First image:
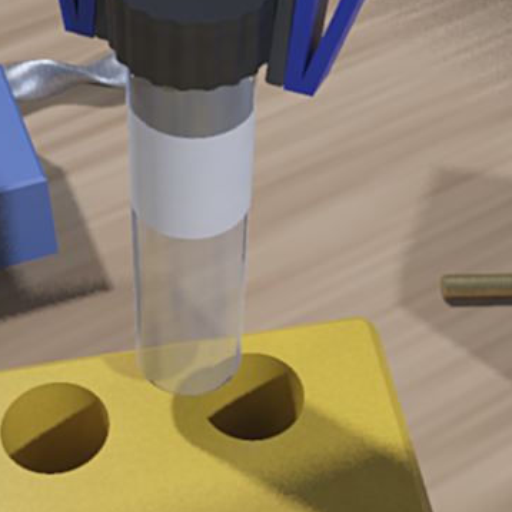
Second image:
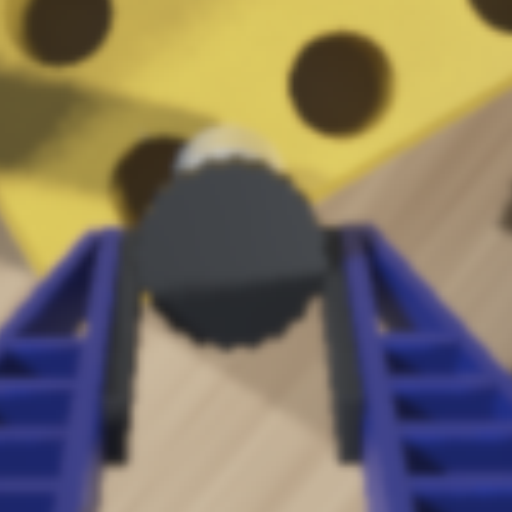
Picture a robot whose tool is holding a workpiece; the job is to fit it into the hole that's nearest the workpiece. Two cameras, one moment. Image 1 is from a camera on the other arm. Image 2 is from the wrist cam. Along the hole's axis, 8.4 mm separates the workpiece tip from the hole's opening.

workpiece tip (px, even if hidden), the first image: (189, 357)
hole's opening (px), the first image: (252, 395)
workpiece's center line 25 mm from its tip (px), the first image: (190, 248)
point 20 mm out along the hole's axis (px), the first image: (254, 322)
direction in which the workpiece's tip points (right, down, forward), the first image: [-0.10, 0.67, 0.74]
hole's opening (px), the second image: (164, 189)
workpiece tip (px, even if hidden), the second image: (230, 180)
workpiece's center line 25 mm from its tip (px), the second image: (230, 201)
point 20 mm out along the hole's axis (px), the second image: (159, 197)
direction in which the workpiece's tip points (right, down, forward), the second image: [0.01, -0.15, 0.99]
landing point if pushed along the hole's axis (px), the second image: (230, 177)
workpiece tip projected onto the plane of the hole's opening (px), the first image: (190, 387)
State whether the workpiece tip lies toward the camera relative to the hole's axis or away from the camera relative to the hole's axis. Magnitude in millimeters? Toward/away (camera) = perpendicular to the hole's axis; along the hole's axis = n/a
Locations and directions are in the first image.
away, 1.8 mm
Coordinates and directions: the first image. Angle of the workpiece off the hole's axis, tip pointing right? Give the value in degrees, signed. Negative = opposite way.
-1
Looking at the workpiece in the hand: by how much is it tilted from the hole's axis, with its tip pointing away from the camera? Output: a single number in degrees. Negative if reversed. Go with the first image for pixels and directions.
-3
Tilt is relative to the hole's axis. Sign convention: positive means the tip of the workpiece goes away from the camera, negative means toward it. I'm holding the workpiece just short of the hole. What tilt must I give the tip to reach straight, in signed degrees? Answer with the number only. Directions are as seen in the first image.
3
